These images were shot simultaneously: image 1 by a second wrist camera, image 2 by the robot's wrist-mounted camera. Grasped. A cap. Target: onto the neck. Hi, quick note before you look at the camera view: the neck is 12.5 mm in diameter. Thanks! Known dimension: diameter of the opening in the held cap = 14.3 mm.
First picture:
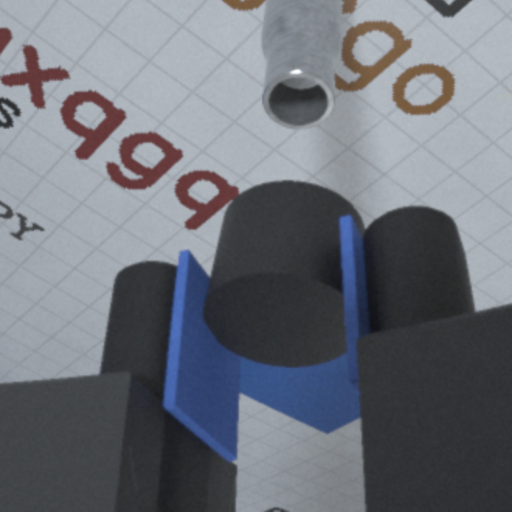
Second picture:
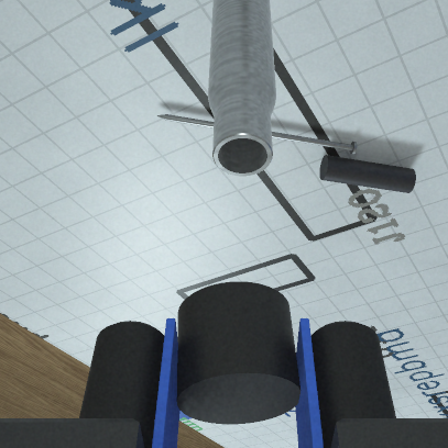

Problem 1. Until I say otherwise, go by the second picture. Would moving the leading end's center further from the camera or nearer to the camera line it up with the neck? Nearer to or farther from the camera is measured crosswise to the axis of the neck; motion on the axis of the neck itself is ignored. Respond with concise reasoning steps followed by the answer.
The second picture: leading end at (233, 311), neck at (242, 156)
The first picture: leading end at (293, 230), neck at (298, 102)
Let g be the gap along the axis, d the offset away from the second picture's camera, and s the offset to the right in the second picture
s ≈ -1.7 mm
In the second picture it looks 26.7 mm out along the axis: 0.7 g + 0.71 d + 0.01 s = 26.7
In the first picture it looks 17.3 mm out along the axis: 0.59 g - 0.75 d + 0.3 s = 17.3
Solving: g = 34.6 mm, d = 3.5 mm
Answer: Nearer
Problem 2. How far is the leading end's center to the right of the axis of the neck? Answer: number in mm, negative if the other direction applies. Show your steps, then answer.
Leading end at (233, 311), neck at (242, 156)
Gap along the axis ≈ 34.5 mm
Pushed straight on, it lands at (234, 167)
Its miss has a component of 8.0 px to the left
Scale that way ≈ 4.77 px/mm
Offset = 8.0 / 4.77 = 1.7 mm
Answer: -1.7
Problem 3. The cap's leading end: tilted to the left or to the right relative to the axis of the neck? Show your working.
Leading end at (233, 311)
10 mm back along its center line: (237, 366)
If it were straight, that would be at (233, 366)
The difference has a component of 3.7 px to the right
At about 6.25 px/mm, that's 3.7 / 6.25 = 0.6 mm
Its back end leans asin(0.6 / 10) = 3° that way, so its leading end points to the left
Answer: Left
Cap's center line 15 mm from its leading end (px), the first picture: (282, 320)
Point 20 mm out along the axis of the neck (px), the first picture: (294, 179)
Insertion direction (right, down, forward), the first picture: [0.04, -0.54, 0.84]
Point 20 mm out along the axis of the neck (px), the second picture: (243, 232)
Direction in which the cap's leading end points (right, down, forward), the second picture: [-0.06, -0.73, 0.68]
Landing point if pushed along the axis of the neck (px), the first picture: (301, 83)
